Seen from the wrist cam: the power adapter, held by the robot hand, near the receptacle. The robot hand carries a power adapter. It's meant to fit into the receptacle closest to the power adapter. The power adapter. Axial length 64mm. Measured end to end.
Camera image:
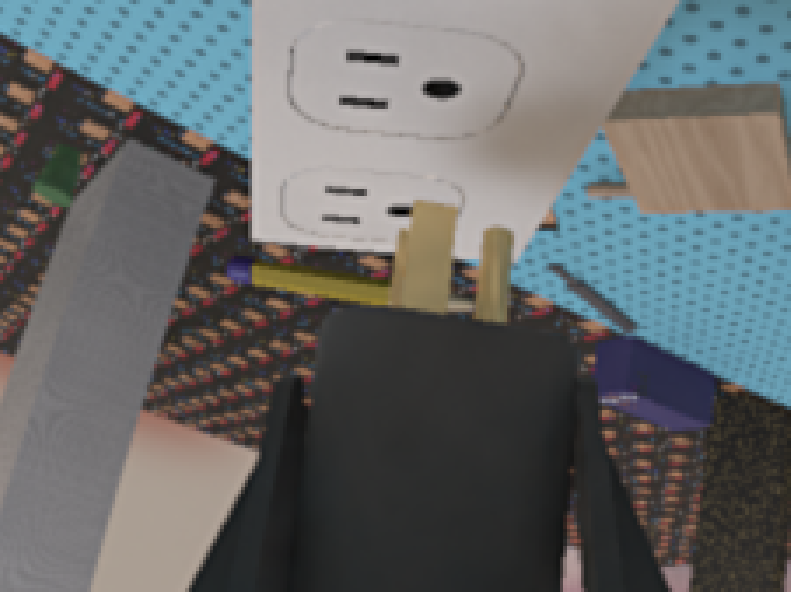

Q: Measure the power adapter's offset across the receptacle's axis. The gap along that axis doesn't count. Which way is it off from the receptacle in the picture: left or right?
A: Right
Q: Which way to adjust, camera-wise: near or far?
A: Near.
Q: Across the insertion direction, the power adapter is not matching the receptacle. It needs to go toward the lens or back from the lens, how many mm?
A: Toward the lens, 9.7 mm.
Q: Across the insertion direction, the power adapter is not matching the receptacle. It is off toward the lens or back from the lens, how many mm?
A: Back from the lens, 9.7 mm.
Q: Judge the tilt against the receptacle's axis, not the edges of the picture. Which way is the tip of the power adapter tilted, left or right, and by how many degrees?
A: Right, 5 degrees
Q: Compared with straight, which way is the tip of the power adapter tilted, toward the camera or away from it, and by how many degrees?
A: Toward the camera, 3°
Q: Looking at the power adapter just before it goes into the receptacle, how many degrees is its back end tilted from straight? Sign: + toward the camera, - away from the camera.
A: -3°
